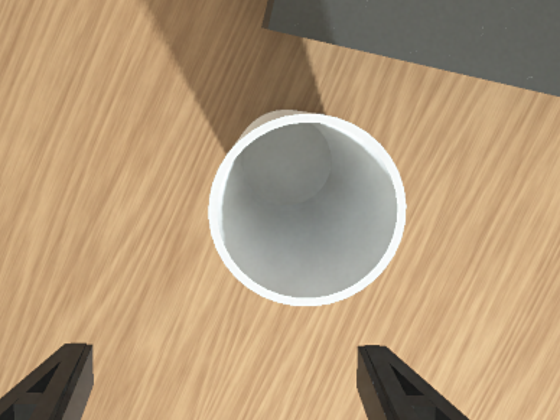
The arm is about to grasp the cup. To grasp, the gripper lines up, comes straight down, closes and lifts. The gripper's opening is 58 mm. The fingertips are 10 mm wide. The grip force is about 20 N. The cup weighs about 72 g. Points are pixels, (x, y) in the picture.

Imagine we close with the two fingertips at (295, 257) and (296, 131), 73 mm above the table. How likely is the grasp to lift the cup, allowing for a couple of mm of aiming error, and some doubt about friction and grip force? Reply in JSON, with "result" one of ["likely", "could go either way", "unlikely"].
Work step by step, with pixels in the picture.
Way in: a finger hits the cup at (290, 124).
Answer: {"result": "unlikely"}
